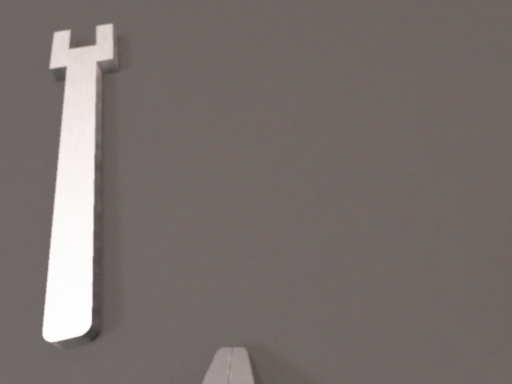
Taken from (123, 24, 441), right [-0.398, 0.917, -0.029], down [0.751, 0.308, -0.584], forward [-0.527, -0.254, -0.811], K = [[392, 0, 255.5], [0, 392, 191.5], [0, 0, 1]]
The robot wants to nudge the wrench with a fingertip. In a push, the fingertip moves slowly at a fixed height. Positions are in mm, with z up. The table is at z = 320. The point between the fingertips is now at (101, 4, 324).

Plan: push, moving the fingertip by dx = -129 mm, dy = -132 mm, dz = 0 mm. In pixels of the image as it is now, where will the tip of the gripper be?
(116, 22)

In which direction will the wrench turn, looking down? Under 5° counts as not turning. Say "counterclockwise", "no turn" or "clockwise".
no turn

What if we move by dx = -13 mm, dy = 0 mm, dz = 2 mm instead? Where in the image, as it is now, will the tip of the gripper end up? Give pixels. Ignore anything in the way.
(250, 309)

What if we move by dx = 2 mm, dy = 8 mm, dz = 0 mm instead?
(255, 369)
